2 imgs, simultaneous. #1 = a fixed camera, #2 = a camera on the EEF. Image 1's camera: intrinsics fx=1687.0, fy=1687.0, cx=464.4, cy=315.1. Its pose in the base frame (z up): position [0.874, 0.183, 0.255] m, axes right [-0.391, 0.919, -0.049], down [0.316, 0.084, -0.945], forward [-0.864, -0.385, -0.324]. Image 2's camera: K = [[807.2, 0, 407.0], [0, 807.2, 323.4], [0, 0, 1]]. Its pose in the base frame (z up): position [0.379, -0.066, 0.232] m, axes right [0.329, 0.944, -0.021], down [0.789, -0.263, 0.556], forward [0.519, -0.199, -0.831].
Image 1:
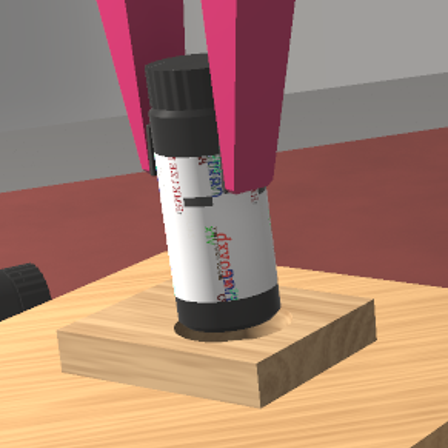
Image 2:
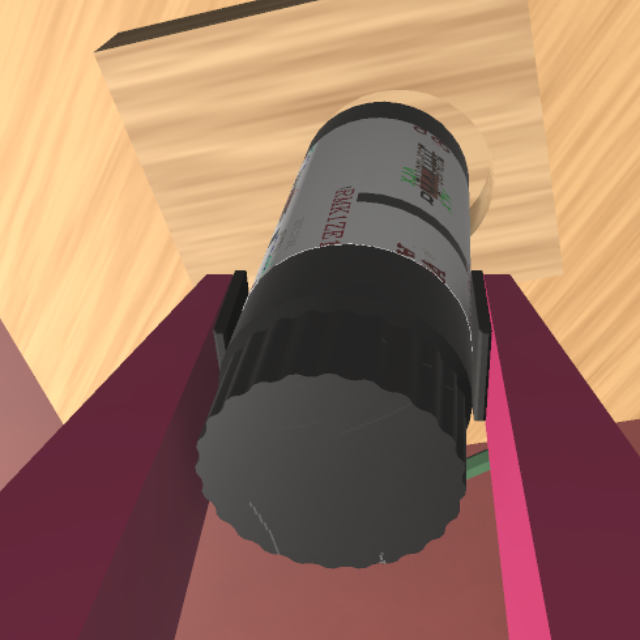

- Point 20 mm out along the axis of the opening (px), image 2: [397, 228]
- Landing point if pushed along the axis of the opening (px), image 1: [230, 319]
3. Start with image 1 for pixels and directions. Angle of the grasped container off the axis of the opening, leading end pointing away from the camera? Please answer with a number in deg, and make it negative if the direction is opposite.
-1
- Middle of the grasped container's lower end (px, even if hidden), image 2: [386, 178]
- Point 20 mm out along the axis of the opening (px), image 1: [227, 262]
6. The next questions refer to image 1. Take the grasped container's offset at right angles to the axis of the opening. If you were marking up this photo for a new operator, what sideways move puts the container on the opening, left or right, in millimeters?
Right, 0.8 mm
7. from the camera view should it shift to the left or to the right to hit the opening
to the right
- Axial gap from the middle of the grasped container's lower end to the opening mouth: 0.7 mm
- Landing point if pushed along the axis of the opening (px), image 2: [386, 177]
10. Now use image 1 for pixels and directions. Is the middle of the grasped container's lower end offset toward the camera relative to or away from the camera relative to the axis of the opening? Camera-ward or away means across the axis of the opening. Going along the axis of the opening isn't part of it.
Away
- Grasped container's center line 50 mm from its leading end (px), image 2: [360, 320]
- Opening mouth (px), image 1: [233, 322]
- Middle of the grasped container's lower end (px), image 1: [230, 317]
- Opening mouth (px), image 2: [400, 183]
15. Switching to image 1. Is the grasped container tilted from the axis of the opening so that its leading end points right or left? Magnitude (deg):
Right, 2 degrees
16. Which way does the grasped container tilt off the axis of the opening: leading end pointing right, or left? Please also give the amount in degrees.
Right, 2 degrees
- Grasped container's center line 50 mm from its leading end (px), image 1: [209, 165]
